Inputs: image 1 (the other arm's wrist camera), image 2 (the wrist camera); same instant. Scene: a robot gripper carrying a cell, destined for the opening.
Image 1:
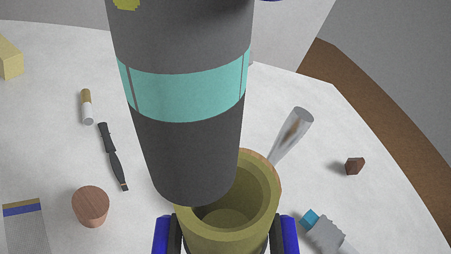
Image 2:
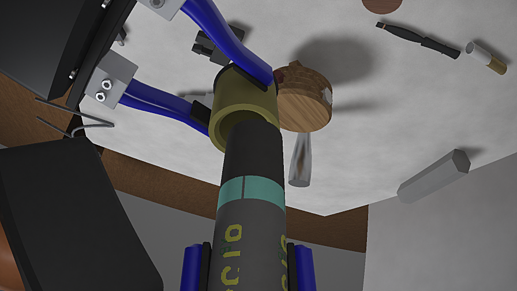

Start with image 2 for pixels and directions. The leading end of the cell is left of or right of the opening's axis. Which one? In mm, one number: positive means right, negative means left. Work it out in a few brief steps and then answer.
Tip at [254, 139], opening at [244, 133]
Gap along the axis ≈ 11.5 mm
Pushed straight in, it lands at [254, 120]
Its miss has a component of 10.4 px right
Scale that way ≈ 2.4 px/mm
Offset = 10.4 / 2.4 = 4.3 mm
So: 4.3
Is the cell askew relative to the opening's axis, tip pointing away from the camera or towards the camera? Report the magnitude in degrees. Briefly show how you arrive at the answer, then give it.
If it were straight, the cell would be seen about 43° from end-on
It's seen about 43° from end-on
Its back end leans 43 - 43 = 0°
So: 0°
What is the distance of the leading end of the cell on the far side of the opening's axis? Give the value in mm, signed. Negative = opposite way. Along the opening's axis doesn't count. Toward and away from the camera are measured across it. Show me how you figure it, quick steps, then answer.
Image 2: tip at [254, 139], opening at [244, 133]
Image 1: tip at [193, 169], opening at [225, 190]
Let g be the gap along the axis, d the offset away from image 2's camera, and s the offset to the right in image 2
s ≈ 4.3 mm
In image 2 it looks 2.4 mm out along the axis: 0.66 g + 0.75 d - 0.02 s = 2.4
In image 1 it looks -8.0 mm across the axis (right is positive): 0.76 d - 0.65 s = -8.0
Solving: g = 11.5 mm, d = -6.8 mm
So: -6.8
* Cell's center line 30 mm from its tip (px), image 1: [183, 62]
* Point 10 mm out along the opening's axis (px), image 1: [225, 169]
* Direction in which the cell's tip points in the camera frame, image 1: [-0.04, 0.70, 0.71]
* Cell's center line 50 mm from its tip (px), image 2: [248, 265]
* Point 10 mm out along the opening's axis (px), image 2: [243, 149]
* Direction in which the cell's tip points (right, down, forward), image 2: [0.03, -0.70, 0.72]
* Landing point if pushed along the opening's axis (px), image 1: [197, 193]
